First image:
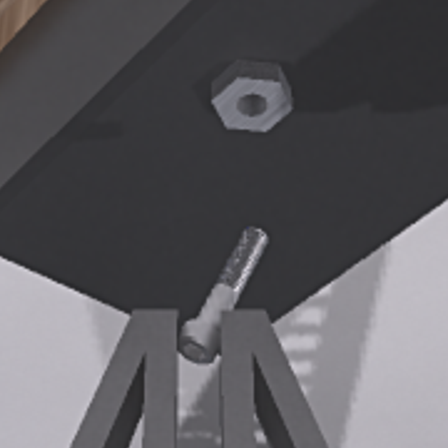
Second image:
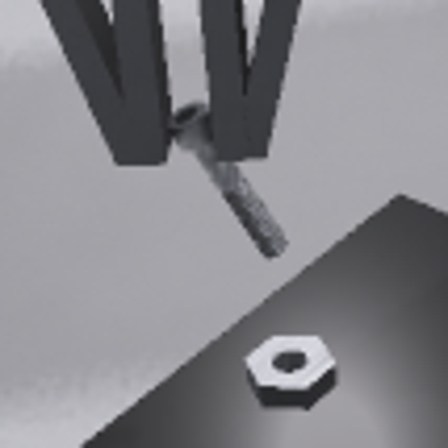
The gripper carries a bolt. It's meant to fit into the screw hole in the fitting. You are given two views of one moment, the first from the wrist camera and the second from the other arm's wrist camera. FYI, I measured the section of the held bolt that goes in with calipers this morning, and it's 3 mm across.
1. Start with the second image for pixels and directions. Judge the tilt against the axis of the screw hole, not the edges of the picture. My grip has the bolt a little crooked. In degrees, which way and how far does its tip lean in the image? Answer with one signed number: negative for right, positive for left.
-23°

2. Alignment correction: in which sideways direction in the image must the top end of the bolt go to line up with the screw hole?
Right

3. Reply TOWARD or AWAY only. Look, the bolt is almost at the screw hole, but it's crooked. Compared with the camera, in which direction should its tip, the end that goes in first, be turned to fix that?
AWAY

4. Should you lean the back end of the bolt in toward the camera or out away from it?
toward

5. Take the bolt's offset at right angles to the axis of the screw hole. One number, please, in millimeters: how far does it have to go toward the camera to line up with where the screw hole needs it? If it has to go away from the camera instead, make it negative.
-3.3 mm

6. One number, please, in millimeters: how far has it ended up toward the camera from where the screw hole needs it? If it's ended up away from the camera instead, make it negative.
+3.3 mm
